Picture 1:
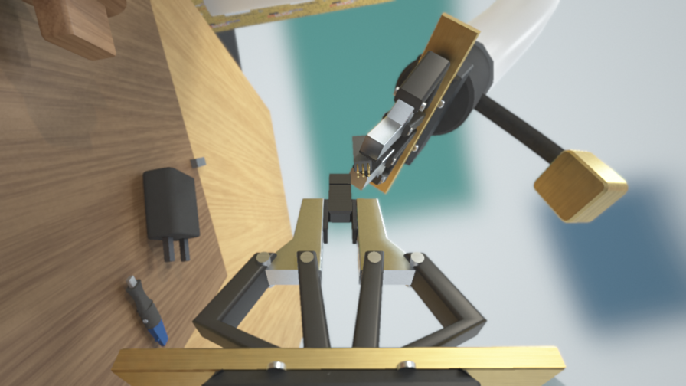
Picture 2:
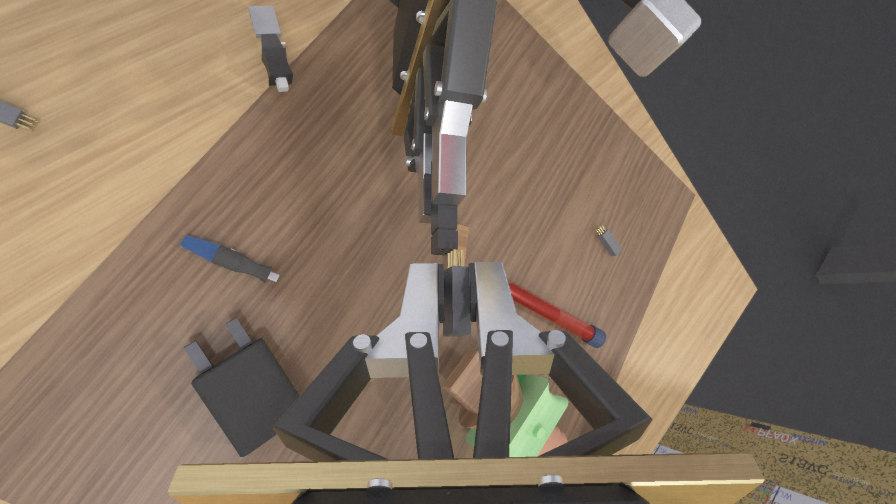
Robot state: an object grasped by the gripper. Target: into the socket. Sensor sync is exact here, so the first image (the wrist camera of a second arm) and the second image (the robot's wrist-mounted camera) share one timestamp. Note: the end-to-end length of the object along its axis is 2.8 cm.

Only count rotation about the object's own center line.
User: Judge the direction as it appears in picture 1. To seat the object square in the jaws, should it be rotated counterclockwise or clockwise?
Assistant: Clockwise
